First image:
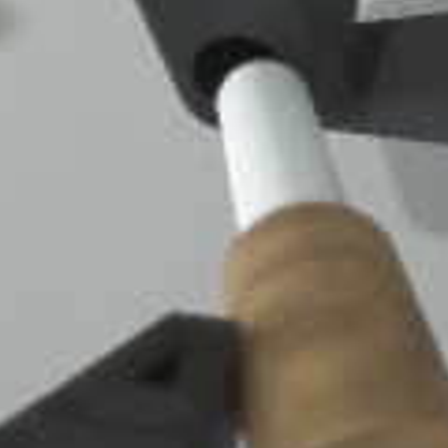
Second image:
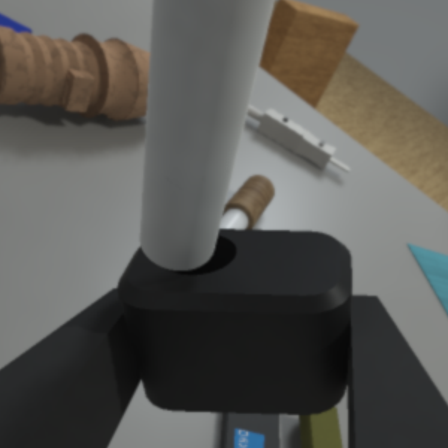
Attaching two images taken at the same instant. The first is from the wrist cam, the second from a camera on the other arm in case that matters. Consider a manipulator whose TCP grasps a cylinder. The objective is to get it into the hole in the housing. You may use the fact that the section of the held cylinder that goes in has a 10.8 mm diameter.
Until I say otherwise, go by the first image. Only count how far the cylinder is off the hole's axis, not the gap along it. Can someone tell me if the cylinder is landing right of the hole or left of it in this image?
It's landing right of it.
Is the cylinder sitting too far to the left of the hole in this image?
No
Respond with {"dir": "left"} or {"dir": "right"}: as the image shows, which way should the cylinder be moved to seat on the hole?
{"dir": "left"}
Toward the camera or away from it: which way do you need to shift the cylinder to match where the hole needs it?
Toward
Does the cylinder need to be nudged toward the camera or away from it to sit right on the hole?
Toward it
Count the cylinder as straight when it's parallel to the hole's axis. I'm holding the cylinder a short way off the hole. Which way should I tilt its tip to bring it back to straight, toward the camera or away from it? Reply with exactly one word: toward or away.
toward
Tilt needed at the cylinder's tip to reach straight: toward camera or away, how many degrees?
Toward, 24°
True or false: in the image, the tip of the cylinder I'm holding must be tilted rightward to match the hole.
True
